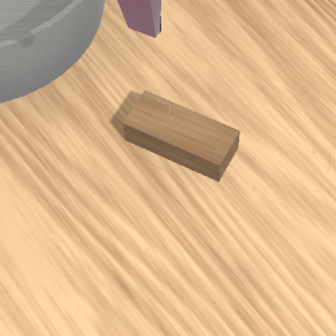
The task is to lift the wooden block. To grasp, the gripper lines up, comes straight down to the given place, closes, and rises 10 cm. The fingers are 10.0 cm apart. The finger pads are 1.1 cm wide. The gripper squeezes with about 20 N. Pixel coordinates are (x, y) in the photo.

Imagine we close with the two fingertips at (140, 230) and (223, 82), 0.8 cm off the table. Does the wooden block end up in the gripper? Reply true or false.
true
